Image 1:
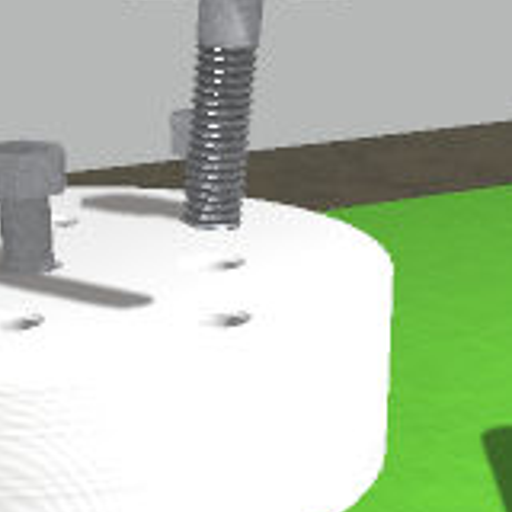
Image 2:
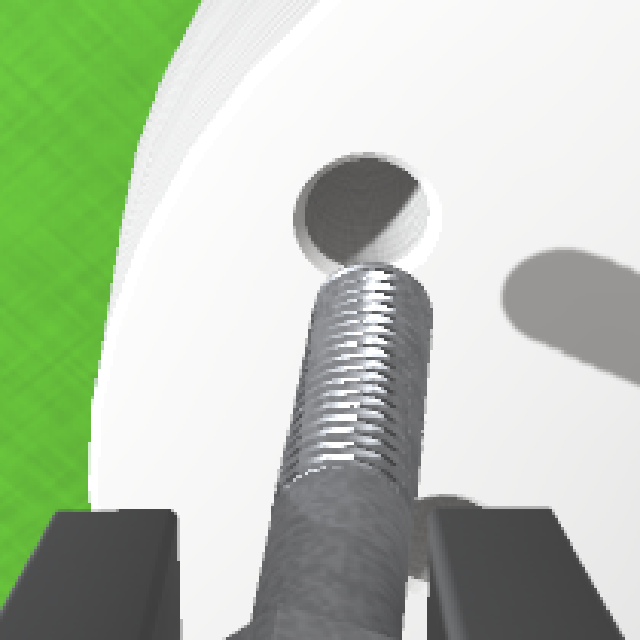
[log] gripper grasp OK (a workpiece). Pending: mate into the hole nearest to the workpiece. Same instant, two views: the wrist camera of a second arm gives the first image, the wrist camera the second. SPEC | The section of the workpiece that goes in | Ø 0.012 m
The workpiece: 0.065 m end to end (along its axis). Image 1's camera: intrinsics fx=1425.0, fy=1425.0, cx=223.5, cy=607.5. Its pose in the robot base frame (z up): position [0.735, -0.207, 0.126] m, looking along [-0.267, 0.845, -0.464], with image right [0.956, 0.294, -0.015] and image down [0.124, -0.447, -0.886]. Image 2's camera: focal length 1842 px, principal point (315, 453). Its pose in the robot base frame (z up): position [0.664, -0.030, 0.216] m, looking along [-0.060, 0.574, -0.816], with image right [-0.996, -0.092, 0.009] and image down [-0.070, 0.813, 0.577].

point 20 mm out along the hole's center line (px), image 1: (210, 216)
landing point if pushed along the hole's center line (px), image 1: (212, 317)
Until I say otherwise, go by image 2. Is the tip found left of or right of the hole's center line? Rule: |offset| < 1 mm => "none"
none
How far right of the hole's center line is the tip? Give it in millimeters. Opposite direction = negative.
0.0
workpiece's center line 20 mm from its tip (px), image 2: (355, 430)
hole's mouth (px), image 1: (212, 317)
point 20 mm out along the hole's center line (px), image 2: (373, 319)
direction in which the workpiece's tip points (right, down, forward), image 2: [0.10, -0.58, 0.81]
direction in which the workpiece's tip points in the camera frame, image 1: [-0.10, 0.87, 0.48]
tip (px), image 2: (373, 312)
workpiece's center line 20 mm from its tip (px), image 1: (220, 117)
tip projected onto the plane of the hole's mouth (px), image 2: (367, 221)
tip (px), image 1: (211, 223)
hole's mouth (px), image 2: (367, 220)
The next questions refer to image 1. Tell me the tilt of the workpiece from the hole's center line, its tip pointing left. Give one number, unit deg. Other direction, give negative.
+6
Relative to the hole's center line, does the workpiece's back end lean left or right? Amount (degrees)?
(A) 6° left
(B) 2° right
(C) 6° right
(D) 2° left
C
